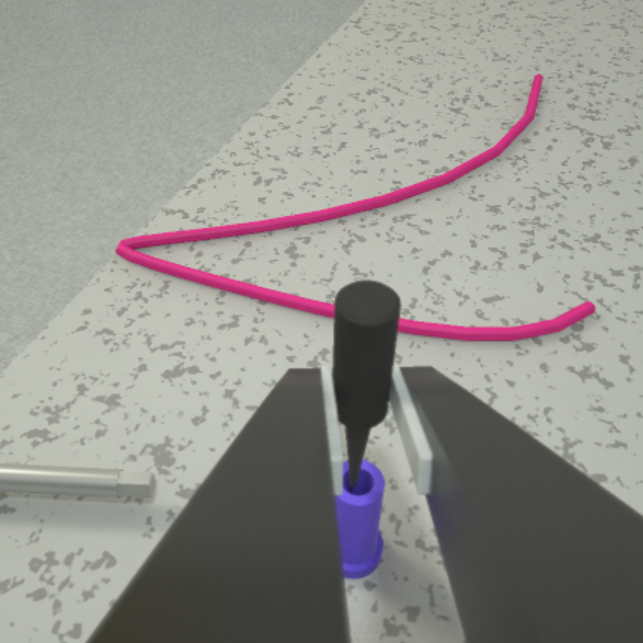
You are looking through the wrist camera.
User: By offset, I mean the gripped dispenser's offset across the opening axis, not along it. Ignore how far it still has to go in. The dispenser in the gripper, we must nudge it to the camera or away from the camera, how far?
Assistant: Away from the camera, 1.2 mm.
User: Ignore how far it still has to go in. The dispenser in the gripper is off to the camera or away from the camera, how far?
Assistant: To the camera, 1.2 mm.
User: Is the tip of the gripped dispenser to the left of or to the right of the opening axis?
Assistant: Left
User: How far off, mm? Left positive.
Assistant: 1.1 mm
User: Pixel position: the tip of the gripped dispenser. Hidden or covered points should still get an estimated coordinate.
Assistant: [353, 484]
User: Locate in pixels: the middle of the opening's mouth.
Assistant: [357, 481]
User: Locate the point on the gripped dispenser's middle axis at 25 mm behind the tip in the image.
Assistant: [357, 427]
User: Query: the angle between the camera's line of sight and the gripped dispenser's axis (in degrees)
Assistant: 32.6°
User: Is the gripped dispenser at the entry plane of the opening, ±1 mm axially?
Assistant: Yes
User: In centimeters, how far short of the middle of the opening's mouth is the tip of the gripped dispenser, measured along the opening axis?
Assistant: 0.02 cm
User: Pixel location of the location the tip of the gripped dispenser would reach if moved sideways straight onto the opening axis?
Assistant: [357, 481]
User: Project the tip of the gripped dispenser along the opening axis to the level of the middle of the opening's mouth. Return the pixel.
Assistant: [353, 484]
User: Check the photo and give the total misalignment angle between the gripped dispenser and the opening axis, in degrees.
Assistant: 0.1°
